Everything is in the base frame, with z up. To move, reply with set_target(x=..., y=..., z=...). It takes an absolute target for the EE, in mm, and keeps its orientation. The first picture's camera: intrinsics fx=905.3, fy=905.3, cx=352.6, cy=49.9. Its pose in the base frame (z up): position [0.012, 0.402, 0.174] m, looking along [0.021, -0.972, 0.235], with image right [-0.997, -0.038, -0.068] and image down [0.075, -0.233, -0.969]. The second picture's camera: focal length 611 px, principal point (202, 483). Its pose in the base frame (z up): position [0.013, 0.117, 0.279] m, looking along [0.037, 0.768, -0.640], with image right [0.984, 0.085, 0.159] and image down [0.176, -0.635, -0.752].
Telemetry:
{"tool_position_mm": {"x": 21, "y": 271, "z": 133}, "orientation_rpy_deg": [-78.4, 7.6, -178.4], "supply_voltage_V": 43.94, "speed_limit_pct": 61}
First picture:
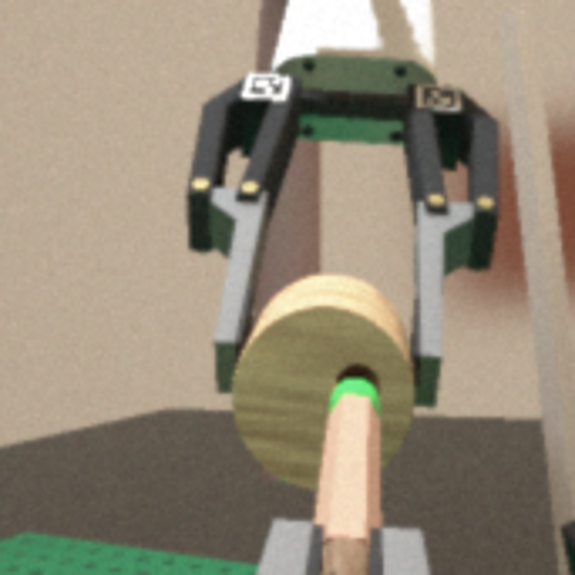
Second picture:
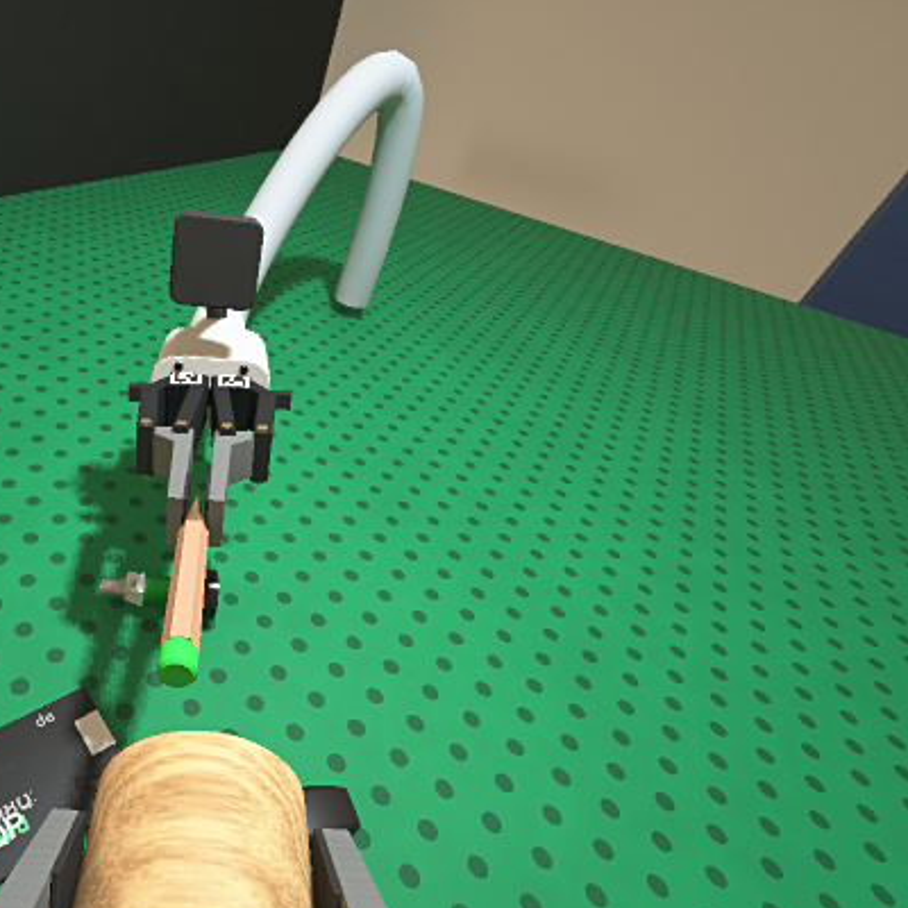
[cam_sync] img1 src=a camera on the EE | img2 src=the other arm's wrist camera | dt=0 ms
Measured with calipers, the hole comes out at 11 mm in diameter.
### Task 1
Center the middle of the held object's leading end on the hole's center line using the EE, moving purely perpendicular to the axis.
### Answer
set_target(x=21, y=270, z=127)
